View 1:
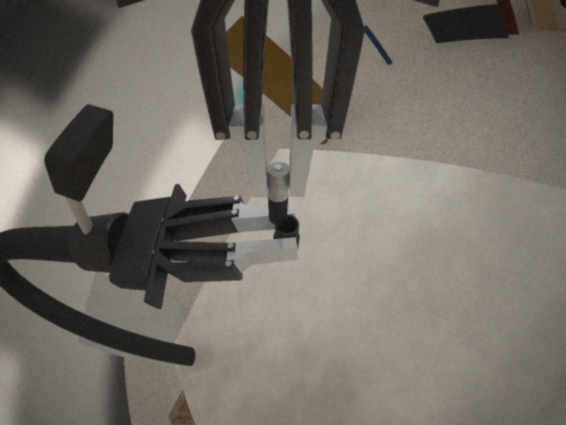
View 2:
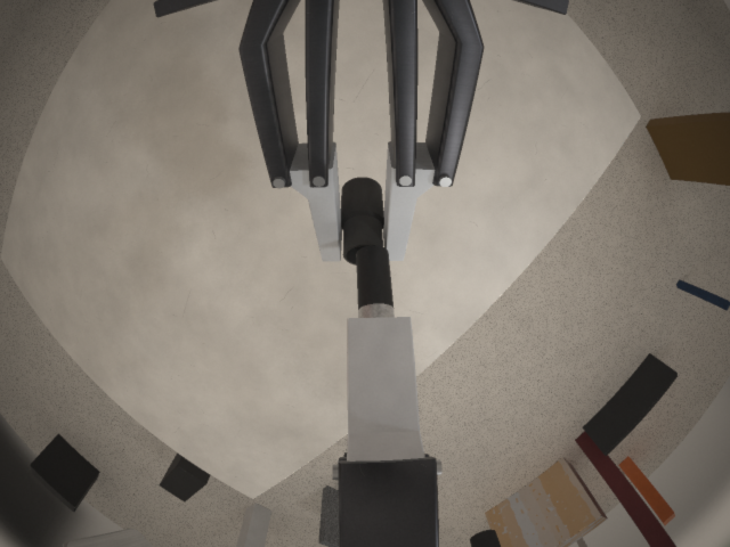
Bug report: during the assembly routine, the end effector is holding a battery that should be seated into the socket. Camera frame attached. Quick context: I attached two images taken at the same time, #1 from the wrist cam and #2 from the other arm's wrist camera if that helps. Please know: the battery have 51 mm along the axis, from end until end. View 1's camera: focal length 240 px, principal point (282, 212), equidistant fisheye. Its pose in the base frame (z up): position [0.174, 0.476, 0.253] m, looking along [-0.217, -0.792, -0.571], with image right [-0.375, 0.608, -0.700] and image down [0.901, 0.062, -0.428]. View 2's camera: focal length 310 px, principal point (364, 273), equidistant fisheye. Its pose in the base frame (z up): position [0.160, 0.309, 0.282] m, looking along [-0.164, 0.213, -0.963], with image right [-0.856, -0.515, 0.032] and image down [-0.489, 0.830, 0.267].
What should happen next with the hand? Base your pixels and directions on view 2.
Move the battery 4.0 mm left and 7.0 mm away from the camera. Then push it straight in.
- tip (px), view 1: (277, 217)
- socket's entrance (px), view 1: (287, 224)
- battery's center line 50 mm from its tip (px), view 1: (278, 168)
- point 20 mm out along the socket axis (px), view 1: (287, 208)
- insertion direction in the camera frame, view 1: [-0.01, 0.60, 0.80]
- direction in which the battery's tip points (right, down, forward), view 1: [-0.02, 0.61, 0.79]
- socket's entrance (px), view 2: (363, 256)
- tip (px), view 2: (372, 253)
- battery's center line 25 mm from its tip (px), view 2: (375, 306)
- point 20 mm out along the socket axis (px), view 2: (364, 295)
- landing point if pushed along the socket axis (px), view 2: (372, 247)
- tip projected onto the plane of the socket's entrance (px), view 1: (277, 220)
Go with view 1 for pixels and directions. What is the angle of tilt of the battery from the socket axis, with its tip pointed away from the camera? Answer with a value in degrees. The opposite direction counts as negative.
-1
